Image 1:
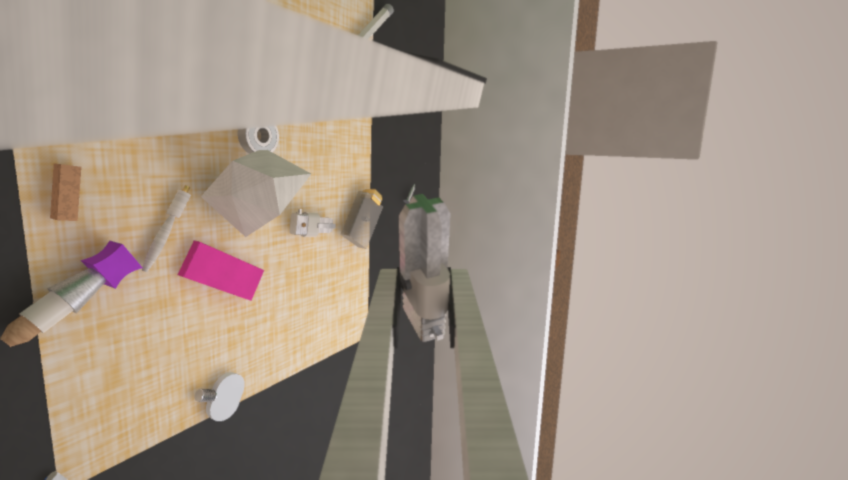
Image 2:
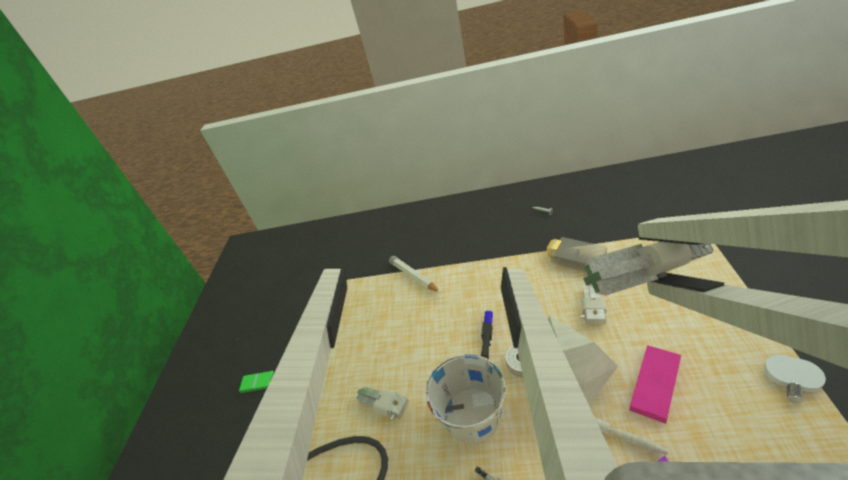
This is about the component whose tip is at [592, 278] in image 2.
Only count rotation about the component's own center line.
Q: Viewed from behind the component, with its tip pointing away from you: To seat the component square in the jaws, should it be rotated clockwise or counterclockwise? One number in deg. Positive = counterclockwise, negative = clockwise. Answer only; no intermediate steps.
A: 23
